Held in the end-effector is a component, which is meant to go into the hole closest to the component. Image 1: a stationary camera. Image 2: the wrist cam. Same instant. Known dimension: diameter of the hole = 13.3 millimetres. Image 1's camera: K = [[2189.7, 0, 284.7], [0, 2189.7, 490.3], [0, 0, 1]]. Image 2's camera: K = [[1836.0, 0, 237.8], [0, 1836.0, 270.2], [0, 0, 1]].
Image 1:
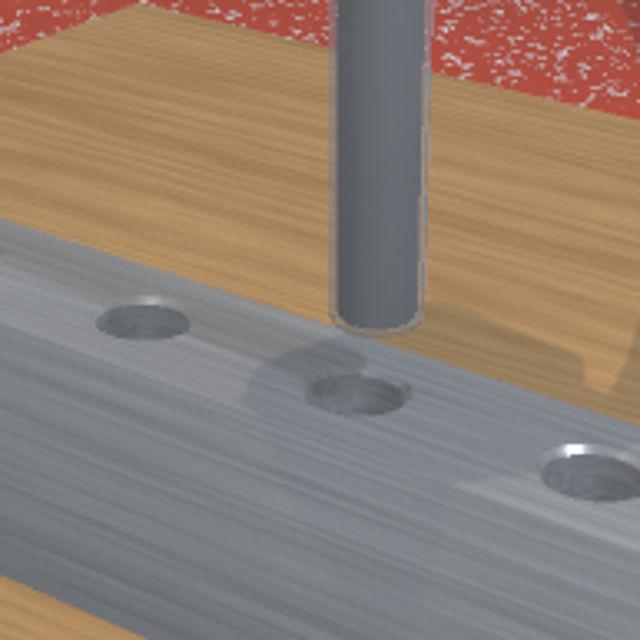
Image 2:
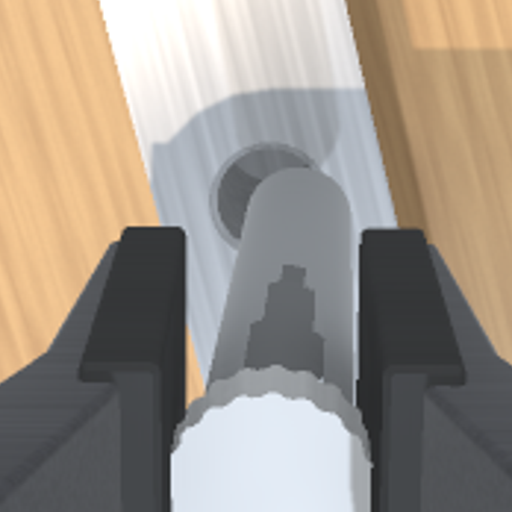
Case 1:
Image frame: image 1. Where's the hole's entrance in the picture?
[355, 390]

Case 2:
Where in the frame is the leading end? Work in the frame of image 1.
[376, 320]

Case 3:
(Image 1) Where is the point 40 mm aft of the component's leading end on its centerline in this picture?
[380, 22]

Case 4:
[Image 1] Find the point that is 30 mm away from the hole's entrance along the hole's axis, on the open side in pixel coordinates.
[367, 175]

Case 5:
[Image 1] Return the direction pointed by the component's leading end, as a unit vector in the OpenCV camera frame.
[0.01, 0.87, 0.49]

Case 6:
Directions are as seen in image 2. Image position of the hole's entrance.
[269, 201]

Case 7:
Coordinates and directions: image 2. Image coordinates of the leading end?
[299, 216]

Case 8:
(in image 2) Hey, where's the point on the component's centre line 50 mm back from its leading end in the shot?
[286, 336]

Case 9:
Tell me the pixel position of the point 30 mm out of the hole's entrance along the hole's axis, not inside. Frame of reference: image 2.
[268, 267]

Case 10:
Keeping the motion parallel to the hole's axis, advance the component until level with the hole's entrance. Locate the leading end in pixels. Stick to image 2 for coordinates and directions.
[298, 198]

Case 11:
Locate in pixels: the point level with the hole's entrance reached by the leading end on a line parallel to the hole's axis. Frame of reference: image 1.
[372, 382]

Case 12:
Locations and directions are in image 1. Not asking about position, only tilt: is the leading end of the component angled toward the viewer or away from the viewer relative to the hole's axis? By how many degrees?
0°

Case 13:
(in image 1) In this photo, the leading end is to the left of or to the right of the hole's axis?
Right

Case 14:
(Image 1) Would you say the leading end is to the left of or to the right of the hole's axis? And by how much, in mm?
Right, 2.3 mm

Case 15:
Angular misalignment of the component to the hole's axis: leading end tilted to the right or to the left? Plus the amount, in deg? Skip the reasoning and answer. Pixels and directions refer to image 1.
Right, 2°

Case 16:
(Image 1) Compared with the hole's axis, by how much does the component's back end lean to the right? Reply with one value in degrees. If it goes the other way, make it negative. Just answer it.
-2

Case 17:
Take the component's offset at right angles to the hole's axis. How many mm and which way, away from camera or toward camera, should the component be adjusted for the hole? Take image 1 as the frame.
2.7 mm toward the camera.

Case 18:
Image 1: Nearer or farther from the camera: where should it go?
nearer
